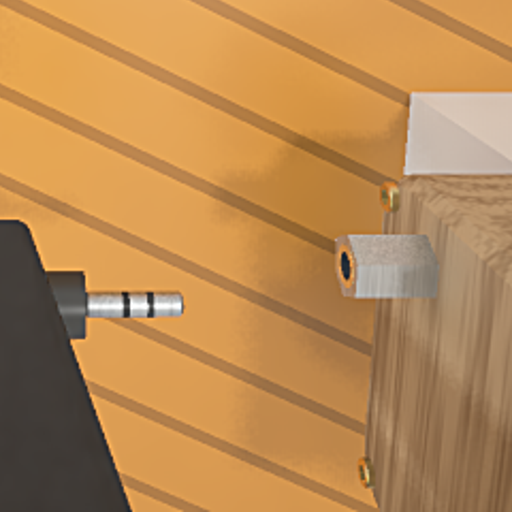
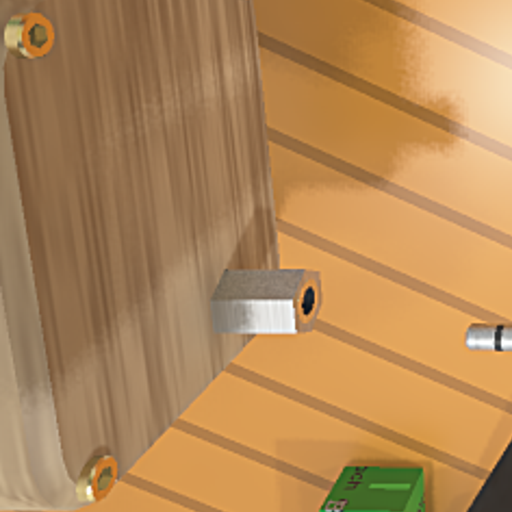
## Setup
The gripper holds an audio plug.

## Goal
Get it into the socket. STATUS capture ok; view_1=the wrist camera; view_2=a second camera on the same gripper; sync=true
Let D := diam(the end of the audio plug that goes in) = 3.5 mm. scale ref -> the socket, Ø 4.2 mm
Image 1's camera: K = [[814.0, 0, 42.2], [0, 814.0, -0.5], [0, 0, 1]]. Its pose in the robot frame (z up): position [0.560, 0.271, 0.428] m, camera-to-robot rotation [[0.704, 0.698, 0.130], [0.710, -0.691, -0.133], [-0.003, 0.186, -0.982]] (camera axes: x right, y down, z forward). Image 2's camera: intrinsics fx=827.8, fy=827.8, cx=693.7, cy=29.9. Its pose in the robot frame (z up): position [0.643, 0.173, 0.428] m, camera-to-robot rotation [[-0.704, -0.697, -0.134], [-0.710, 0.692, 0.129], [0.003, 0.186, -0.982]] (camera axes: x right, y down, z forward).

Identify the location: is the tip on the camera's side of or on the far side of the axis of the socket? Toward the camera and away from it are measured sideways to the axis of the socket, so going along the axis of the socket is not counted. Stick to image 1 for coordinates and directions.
Camera's side

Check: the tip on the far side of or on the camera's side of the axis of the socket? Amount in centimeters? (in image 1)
0.88 cm to the camera's side

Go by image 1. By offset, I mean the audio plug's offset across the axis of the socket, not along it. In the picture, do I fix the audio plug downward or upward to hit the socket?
Fix it upward in the picture.

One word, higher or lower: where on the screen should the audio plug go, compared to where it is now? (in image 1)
higher

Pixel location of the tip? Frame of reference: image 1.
(182, 303)

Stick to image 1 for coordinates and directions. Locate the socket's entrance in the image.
(345, 266)

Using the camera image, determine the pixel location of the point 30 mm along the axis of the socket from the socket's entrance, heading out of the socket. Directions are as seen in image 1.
(151, 265)

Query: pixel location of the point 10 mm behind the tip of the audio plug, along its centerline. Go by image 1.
(112, 304)

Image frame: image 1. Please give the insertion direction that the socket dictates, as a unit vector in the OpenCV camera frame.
[1.00, 0.00, 0.00]

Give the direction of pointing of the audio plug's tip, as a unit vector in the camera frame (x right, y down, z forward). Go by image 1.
[1.00, 0.00, 0.03]

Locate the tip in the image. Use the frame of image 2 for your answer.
(467, 336)

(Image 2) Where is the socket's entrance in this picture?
(308, 301)

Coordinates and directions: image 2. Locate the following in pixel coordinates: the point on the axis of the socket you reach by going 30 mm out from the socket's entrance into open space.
(505, 300)

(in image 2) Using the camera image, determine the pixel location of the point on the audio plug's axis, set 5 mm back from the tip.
(503, 337)

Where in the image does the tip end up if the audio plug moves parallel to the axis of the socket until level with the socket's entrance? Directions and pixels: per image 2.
(274, 336)

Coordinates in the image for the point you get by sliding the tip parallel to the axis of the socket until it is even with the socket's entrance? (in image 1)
(371, 304)
